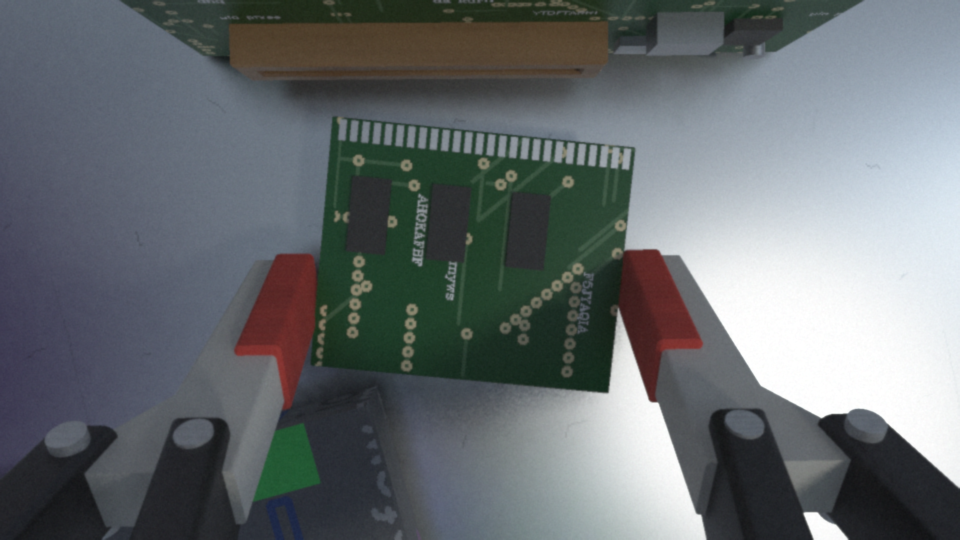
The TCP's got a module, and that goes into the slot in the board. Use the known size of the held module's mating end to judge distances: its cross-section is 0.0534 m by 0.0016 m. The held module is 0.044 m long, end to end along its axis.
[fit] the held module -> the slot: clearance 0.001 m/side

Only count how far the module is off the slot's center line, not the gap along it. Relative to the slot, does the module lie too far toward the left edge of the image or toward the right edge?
It lies too far toward the right edge.
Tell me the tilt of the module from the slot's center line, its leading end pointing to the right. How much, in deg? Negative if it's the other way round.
6
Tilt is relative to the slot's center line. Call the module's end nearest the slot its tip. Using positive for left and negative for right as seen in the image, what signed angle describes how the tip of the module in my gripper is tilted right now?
-6°
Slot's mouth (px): x=422, y=72
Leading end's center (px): x=484, y=132
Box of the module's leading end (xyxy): [336, 116, 631, 147]
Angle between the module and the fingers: 62°
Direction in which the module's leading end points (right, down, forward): [0.10, -0.99, -0.05]
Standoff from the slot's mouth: 10.4 mm
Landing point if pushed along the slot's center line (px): x=484, y=72
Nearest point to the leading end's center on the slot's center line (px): x=423, y=132
